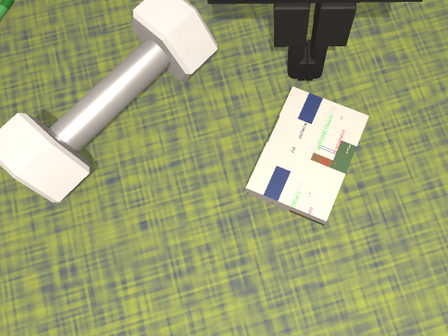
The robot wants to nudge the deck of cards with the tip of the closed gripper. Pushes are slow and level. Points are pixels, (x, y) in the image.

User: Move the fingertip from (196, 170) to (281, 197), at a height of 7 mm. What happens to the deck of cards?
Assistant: It slides, and turns counterclockwise by about 30° (seen from above).

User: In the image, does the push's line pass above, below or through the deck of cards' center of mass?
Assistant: Below it

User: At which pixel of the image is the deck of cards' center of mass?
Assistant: (307, 155)

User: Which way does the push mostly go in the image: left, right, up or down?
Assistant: right
